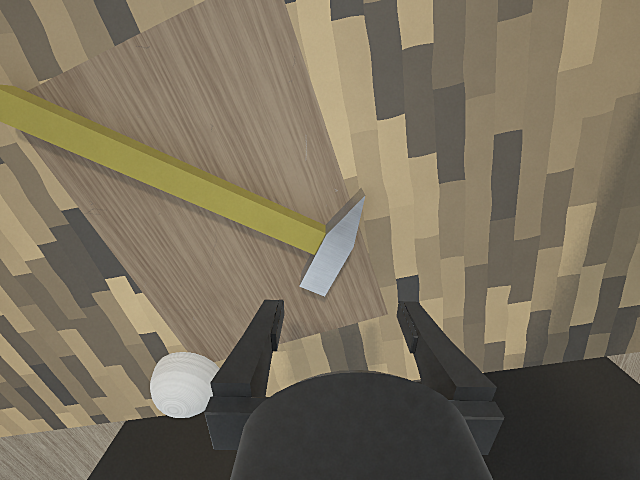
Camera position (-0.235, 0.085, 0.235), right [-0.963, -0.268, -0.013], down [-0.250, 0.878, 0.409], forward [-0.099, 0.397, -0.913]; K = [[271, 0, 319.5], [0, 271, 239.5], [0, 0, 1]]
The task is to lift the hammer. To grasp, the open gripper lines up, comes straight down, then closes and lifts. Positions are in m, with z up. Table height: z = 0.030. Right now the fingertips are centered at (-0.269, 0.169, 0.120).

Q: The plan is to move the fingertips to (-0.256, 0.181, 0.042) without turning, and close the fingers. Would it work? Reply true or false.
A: true

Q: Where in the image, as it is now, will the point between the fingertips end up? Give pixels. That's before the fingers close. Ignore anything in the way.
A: (315, 253)
